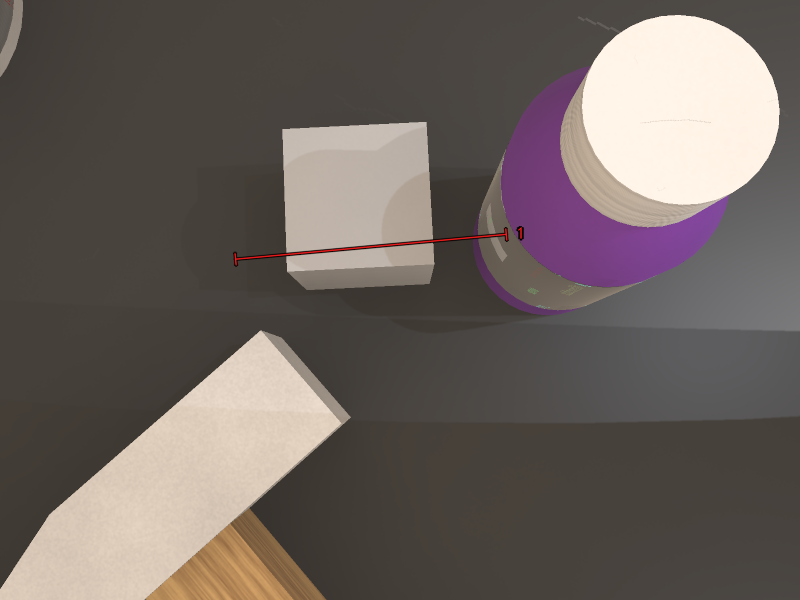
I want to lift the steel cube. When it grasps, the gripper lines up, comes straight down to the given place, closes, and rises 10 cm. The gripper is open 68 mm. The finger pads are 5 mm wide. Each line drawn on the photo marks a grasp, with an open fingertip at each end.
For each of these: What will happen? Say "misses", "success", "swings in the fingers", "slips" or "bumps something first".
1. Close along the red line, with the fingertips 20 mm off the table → bumps something first
